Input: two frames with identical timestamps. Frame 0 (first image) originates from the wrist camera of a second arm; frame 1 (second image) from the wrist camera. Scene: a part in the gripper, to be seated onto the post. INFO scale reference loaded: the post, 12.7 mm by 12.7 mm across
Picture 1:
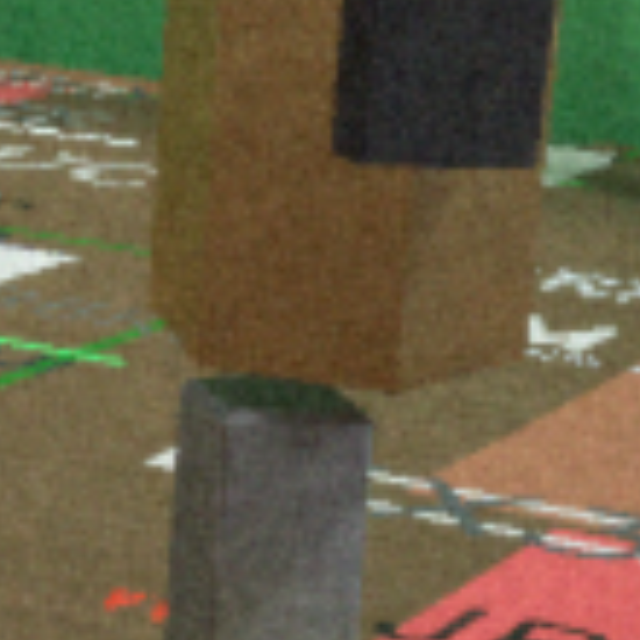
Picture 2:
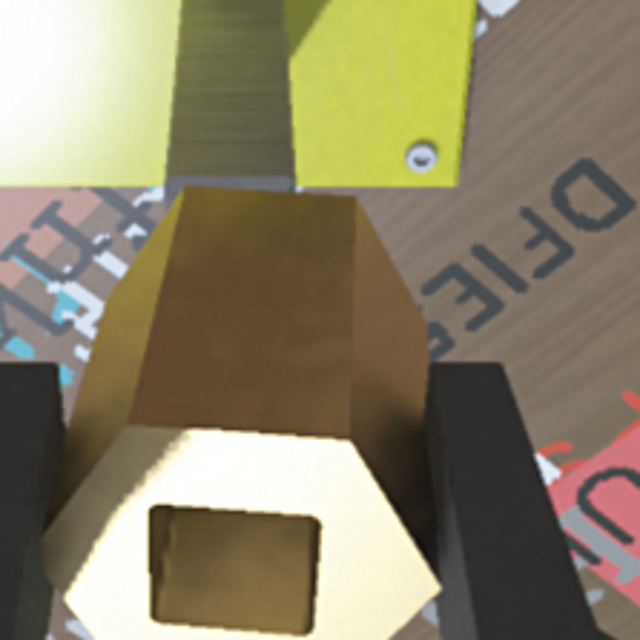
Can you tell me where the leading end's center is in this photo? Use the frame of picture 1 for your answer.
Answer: [334, 333]
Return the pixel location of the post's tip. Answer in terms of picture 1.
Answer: [277, 392]
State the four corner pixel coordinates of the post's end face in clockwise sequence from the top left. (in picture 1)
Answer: [192, 376], [319, 376], [363, 409], [232, 410]
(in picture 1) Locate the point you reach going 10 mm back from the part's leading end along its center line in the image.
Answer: [343, 213]
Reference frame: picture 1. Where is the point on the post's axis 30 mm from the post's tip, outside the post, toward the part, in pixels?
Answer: [304, 14]
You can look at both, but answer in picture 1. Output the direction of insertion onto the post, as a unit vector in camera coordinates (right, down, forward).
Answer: [-0.06, 0.97, 0.25]
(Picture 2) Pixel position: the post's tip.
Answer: [230, 238]
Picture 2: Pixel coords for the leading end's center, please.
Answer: [265, 310]
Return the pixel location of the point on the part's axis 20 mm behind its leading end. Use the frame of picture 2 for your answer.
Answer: [248, 444]
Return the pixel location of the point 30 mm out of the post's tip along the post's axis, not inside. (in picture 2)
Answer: [227, 448]
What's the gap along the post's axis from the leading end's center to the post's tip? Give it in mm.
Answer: 4.0 mm
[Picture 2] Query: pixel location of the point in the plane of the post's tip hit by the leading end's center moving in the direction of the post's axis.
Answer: [264, 286]
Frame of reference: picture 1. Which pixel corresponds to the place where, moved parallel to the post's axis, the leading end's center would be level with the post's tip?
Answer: [330, 382]
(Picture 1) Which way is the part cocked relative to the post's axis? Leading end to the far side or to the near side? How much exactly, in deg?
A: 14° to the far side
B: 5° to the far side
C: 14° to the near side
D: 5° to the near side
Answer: B
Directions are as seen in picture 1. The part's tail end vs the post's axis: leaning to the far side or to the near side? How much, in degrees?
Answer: near side, 5°
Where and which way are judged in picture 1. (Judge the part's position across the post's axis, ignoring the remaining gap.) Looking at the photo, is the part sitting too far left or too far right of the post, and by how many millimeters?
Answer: Too far right, 4.2 mm
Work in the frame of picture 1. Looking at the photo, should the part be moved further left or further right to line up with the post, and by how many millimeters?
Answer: Further left, 4.2 mm
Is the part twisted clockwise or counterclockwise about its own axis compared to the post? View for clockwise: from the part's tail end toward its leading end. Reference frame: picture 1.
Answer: clockwise
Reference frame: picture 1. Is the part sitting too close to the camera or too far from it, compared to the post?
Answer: Too far
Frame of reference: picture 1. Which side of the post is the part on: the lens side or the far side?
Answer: the far side
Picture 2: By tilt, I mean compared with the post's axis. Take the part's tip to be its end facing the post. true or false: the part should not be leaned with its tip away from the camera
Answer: true
